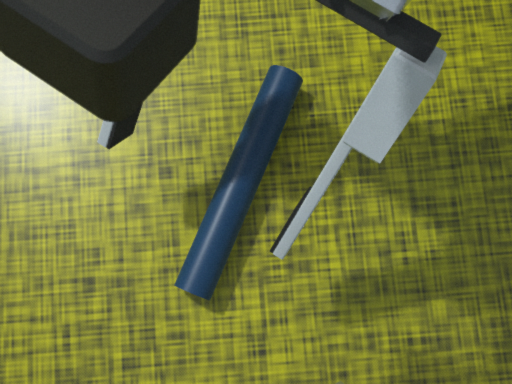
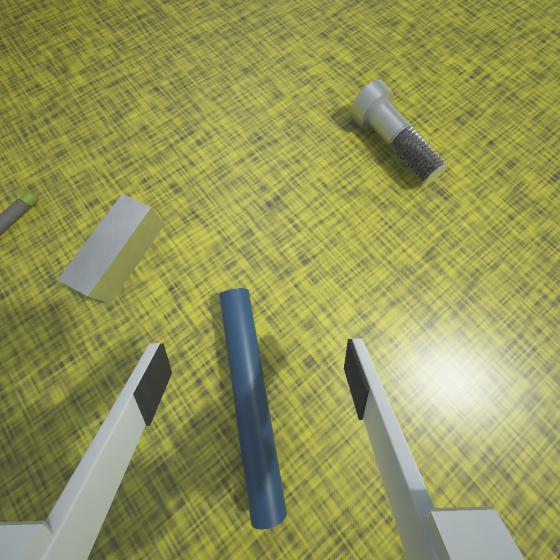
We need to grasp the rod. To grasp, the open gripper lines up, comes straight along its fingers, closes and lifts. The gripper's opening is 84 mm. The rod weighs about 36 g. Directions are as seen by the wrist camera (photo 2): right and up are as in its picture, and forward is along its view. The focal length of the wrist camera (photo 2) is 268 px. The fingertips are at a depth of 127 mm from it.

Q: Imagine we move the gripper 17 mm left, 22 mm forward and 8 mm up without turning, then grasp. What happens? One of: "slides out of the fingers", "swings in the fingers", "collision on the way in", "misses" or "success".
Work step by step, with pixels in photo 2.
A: Open fingertips: (154, 332) and (305, 328)
Their height above the table: 34 mm
Way in: clear.
Between the pads: nothing. They close 10 mm short of it.
Answer: misses

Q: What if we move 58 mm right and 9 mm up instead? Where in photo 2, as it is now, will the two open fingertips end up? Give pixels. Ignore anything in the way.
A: (291, 339) and (467, 335)

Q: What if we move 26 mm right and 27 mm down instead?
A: (222, 415) and (399, 410)

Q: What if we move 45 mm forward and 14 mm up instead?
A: (197, 315) and (328, 312)

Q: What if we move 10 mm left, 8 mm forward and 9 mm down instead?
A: (154, 370) and (321, 366)
